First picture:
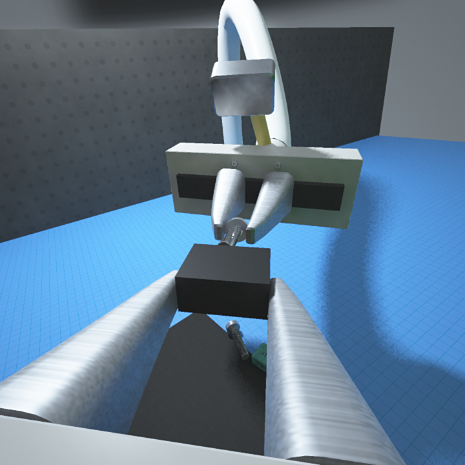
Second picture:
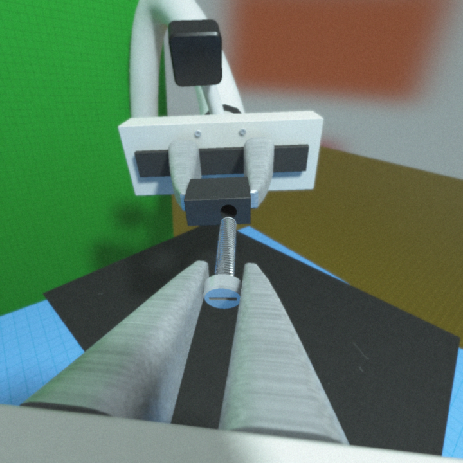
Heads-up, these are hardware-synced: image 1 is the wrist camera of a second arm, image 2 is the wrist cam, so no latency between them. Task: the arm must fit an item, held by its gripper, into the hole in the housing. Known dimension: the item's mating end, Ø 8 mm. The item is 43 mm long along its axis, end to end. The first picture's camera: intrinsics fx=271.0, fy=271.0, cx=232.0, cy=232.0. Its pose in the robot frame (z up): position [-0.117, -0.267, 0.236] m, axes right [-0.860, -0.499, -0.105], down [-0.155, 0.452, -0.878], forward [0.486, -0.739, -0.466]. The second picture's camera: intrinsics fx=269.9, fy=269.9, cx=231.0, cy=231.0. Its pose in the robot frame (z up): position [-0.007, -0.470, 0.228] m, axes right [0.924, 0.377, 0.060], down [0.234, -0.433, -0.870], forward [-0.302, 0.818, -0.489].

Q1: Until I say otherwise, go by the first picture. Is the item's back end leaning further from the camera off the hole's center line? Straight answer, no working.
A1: Yes
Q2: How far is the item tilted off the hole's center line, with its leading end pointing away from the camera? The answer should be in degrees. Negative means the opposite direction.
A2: -8
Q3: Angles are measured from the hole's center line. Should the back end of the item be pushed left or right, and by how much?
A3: Left, 6°
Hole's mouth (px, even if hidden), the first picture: (220, 259)
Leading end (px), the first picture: (224, 248)
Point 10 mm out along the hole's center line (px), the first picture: (223, 249)
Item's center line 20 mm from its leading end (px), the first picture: (231, 238)
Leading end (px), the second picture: (228, 222)
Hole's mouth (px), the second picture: (228, 212)
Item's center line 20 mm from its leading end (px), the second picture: (226, 253)
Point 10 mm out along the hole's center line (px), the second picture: (228, 222)
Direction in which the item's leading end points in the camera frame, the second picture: [0.04, -0.69, 0.73]
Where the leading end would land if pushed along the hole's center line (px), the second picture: (228, 211)
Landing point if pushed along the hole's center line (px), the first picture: (220, 259)
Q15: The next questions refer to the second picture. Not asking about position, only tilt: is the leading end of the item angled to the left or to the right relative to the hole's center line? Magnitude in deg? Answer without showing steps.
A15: Right, 3 degrees
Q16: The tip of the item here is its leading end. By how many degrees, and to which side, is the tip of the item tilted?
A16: 3° to the right
